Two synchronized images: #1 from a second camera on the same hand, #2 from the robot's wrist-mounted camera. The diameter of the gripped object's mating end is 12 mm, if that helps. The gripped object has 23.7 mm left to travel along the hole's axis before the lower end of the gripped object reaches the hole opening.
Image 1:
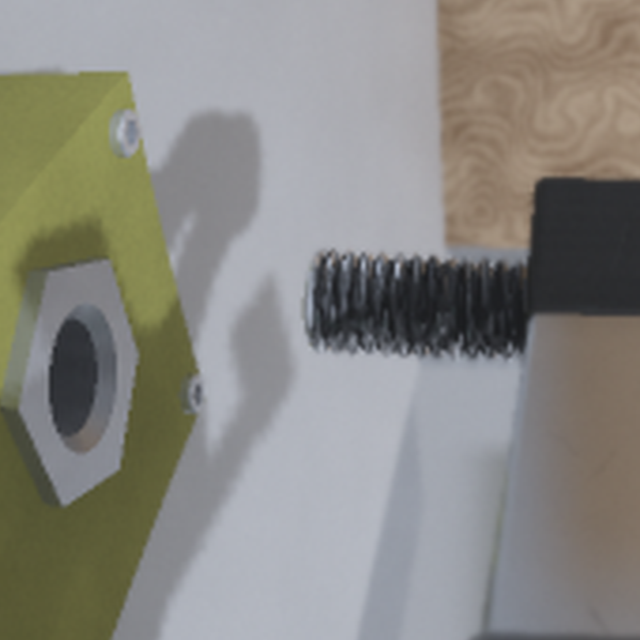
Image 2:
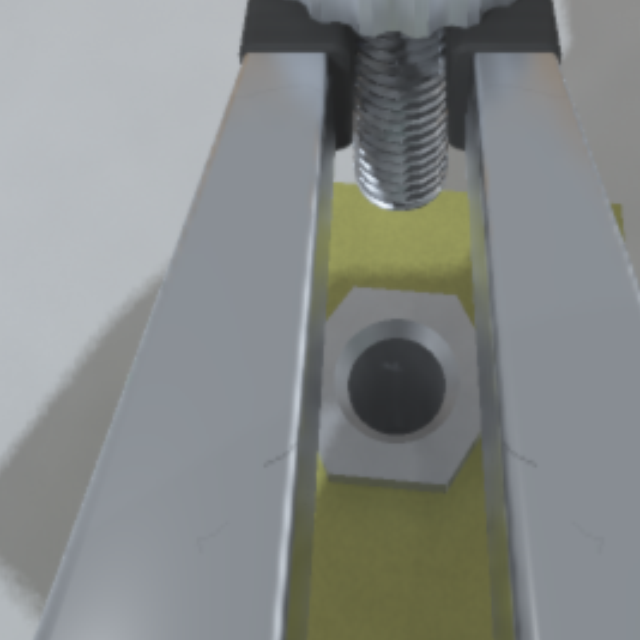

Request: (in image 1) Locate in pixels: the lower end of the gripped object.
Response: [317, 300]

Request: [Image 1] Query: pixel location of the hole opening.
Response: [84, 378]

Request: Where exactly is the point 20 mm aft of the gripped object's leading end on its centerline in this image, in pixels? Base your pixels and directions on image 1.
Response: [492, 309]

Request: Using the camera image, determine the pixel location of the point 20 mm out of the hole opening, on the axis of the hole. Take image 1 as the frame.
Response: [254, 391]

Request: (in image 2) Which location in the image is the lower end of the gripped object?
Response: [400, 173]

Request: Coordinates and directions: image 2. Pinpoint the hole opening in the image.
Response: [396, 378]

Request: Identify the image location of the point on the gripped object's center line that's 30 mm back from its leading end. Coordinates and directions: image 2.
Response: [400, 6]

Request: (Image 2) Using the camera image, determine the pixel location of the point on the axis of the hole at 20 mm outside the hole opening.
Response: [396, 295]

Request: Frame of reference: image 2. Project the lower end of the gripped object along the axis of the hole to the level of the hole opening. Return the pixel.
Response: [400, 276]

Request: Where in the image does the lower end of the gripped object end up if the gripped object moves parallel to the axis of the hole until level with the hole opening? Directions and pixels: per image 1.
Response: [129, 291]

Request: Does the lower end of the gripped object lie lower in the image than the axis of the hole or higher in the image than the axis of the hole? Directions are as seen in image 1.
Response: higher

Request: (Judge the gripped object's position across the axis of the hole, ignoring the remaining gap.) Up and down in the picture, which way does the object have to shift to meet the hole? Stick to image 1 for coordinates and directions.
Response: Down

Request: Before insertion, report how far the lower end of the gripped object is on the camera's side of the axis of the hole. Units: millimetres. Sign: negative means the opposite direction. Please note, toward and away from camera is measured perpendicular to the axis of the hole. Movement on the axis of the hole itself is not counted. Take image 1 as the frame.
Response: -10

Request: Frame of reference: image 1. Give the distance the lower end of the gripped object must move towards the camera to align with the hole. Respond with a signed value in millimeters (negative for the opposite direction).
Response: 10

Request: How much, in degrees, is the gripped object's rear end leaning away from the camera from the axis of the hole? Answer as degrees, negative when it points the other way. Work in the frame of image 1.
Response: -0.7

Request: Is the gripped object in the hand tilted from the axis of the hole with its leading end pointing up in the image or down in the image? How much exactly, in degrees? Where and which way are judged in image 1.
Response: up, 0.7°

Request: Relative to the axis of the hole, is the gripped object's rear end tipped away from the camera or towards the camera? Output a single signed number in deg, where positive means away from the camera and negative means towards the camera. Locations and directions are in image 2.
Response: -1.0

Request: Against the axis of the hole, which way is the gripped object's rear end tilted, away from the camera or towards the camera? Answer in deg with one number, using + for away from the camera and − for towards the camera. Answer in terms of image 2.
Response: -1.0

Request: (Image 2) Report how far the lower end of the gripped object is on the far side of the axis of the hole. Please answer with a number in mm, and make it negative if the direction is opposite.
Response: 15

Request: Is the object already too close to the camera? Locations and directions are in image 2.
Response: No
